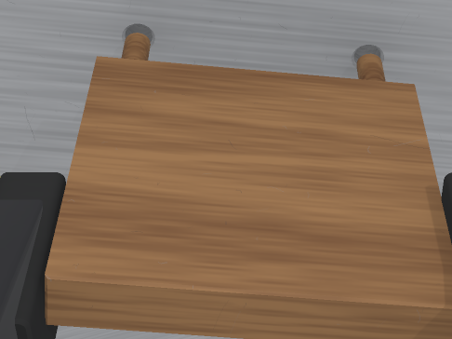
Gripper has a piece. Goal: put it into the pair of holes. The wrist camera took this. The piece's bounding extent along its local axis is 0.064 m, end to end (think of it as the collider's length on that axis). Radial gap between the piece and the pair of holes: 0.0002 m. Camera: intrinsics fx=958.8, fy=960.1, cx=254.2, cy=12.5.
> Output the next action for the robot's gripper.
It's lined up and straight, so guide it straight in.

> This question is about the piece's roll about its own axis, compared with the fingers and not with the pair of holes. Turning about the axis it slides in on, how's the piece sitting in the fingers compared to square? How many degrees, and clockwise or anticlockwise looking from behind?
6 degrees clockwise

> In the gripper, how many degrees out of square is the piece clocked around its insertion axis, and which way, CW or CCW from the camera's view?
6° CW

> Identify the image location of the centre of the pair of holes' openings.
[253, 47]

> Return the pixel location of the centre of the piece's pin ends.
[254, 52]

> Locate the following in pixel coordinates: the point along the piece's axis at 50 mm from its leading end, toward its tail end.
[254, 242]

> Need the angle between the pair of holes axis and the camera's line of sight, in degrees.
35°

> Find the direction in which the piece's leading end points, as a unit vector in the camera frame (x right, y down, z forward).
[0.00, -0.54, 0.84]

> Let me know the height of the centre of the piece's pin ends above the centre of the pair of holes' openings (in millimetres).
1.5 mm

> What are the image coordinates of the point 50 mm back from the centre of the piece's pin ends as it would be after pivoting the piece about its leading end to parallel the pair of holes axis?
[254, 241]

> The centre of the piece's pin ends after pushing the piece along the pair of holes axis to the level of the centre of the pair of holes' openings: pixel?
[254, 47]

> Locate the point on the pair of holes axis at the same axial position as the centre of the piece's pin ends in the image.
[253, 52]
